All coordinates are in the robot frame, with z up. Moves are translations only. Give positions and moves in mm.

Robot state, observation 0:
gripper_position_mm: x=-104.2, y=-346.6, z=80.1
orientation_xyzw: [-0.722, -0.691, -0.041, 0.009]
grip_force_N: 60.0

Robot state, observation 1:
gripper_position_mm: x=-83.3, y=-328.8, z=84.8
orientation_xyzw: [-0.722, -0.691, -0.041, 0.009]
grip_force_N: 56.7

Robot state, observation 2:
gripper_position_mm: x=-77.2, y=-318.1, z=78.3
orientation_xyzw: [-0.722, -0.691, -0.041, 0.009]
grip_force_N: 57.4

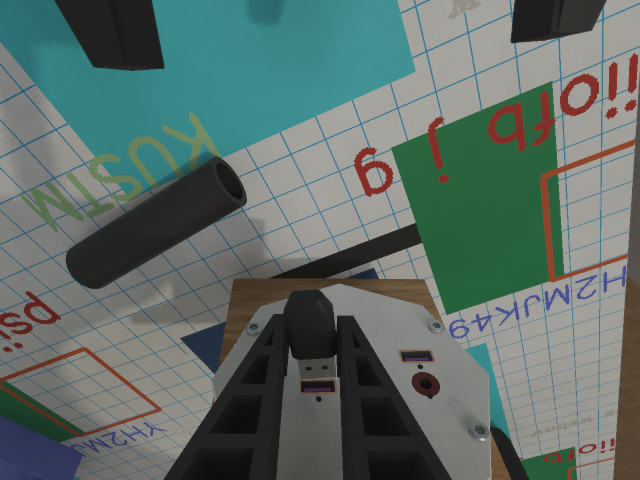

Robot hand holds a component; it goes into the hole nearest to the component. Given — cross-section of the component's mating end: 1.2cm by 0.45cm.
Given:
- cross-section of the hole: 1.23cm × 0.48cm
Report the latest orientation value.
[-0.722, -0.691, -0.041, 0.009]
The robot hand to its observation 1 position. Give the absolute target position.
x=-83.3, y=-328.8, z=84.8
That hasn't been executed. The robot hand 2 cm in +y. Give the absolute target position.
x=-77.2, y=-298.1, z=78.3
